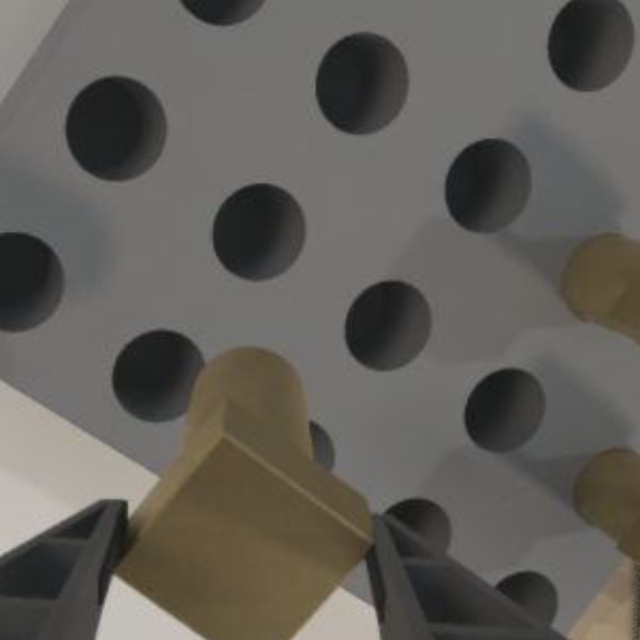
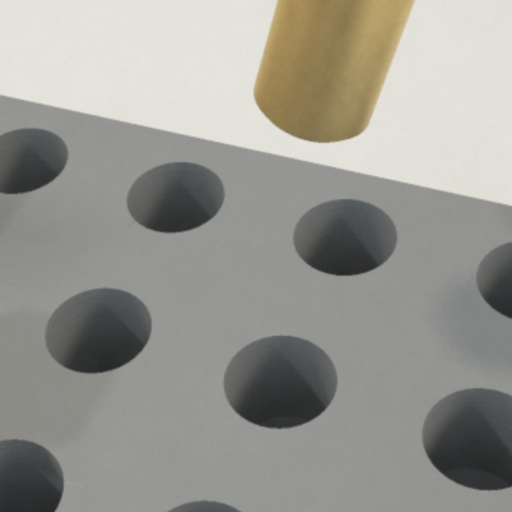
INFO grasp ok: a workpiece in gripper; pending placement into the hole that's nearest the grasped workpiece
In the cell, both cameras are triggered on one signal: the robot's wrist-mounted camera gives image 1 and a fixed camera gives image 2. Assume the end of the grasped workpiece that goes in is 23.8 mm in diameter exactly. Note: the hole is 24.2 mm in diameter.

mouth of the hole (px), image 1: (159, 376)
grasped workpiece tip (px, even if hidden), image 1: (248, 399)
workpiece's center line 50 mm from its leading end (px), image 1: (244, 483)
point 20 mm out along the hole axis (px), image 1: (177, 398)
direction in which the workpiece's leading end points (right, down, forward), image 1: [0.08, -0.27, 0.96]
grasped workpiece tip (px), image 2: (309, 110)
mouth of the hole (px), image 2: (344, 236)
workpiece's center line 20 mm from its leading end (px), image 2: (337, 24)
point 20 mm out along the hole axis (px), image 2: (344, 174)
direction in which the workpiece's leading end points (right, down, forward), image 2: [-0.20, 0.67, 0.71]
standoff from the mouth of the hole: 47.3 mm
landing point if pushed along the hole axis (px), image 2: (315, 267)
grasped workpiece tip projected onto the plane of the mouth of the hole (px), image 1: (196, 347)

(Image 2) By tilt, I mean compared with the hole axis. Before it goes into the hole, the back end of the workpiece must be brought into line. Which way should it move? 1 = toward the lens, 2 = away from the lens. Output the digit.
1

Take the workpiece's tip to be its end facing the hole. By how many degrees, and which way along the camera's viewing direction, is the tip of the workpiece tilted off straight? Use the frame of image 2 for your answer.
4.9° toward the camera

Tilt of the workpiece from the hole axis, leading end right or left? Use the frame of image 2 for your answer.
left

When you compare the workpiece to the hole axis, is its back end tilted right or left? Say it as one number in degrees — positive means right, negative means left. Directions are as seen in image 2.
16.3

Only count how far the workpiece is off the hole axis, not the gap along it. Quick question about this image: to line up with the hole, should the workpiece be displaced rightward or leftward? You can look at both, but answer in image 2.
It should be displaced rightward.

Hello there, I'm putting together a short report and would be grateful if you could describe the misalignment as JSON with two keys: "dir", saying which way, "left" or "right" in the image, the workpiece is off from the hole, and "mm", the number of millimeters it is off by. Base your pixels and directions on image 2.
{"dir": "left", "mm": 7.0}

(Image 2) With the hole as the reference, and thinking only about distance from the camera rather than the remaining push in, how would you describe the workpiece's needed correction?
Further from the camera

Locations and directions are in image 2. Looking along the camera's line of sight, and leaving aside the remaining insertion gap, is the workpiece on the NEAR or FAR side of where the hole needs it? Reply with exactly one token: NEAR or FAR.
NEAR
